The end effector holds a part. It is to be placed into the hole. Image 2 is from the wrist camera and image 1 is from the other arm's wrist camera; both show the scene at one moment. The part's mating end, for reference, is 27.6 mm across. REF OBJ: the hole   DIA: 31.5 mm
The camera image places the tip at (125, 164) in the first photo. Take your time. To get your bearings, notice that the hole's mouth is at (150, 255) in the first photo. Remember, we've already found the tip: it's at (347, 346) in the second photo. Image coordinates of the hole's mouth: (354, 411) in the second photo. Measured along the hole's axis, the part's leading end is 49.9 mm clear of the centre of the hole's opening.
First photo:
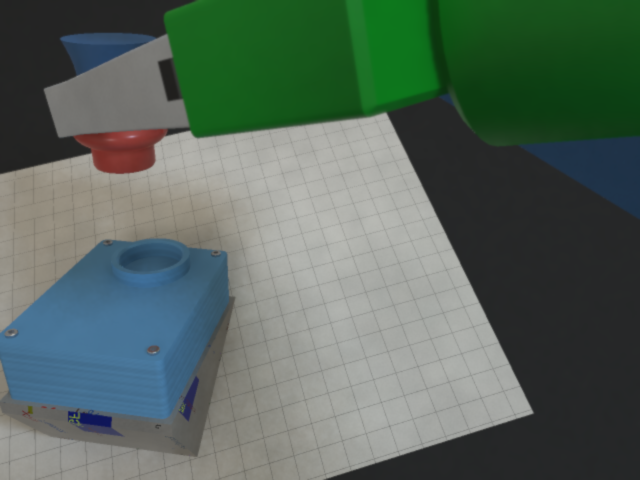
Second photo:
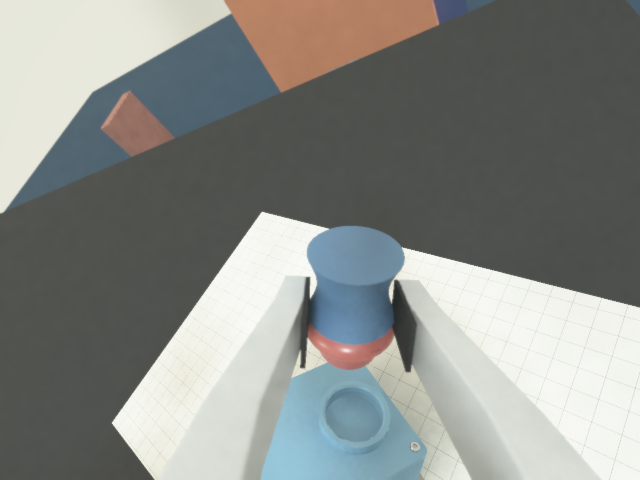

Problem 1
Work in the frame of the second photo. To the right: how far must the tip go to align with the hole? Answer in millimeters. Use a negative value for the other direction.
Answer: 6.5
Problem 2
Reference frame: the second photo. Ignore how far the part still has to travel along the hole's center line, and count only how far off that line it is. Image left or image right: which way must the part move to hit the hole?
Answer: Image right
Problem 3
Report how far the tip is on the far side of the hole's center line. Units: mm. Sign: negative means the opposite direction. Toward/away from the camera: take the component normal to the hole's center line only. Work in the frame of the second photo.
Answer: 2.1
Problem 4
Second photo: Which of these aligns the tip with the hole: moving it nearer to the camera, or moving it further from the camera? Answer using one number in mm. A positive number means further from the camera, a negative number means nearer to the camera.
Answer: -2.1
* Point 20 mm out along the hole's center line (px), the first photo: (146, 219)
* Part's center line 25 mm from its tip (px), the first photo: (118, 110)
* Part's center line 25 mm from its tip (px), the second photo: (350, 308)
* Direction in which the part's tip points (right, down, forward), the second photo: [-0.01, 0.81, 0.58]
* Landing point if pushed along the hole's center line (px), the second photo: (342, 406)
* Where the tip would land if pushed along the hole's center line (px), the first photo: (137, 257)
